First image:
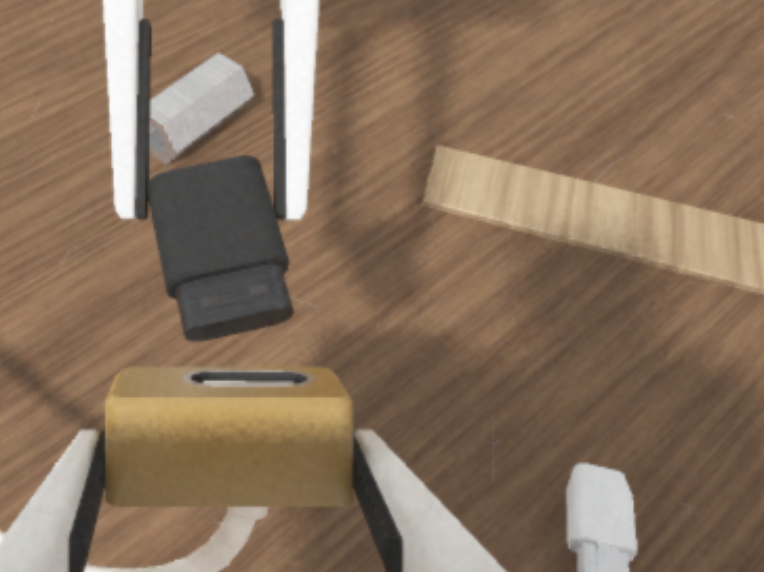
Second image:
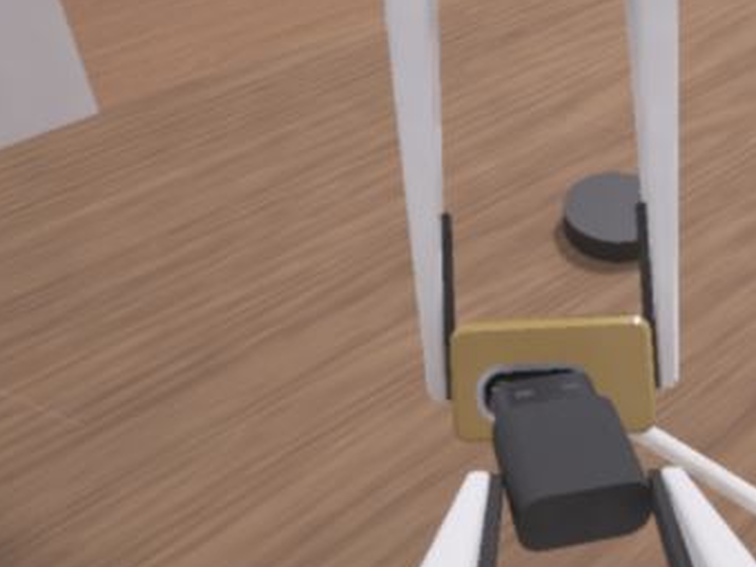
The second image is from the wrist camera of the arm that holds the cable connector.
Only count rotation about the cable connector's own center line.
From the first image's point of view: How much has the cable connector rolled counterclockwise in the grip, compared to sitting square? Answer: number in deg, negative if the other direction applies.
2
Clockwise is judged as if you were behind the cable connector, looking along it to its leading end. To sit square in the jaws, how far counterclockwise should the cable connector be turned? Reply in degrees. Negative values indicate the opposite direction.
2
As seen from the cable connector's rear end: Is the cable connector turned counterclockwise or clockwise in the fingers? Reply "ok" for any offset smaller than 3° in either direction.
ok
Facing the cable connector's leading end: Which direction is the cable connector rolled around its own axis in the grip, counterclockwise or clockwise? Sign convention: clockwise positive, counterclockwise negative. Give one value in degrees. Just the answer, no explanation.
-2
